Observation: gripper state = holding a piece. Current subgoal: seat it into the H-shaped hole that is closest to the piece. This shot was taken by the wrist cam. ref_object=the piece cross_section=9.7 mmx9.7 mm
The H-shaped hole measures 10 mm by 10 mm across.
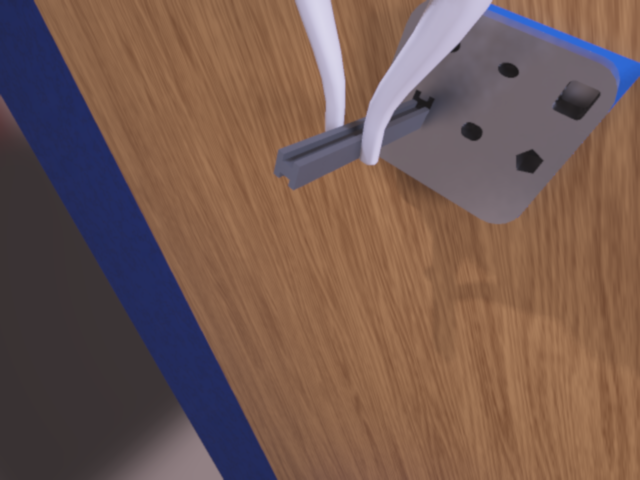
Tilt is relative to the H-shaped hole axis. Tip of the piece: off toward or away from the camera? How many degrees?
Toward, 4°

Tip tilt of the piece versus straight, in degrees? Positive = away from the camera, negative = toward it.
-4°

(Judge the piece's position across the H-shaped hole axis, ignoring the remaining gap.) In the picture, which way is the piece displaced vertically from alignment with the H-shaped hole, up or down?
Down

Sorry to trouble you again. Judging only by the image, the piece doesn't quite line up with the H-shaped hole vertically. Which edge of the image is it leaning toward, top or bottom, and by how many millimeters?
Bottom, 3.1 mm

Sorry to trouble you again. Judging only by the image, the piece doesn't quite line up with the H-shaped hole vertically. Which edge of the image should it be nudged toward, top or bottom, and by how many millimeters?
Top, 3.1 mm

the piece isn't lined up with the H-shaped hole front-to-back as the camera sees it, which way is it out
back, away from the camera
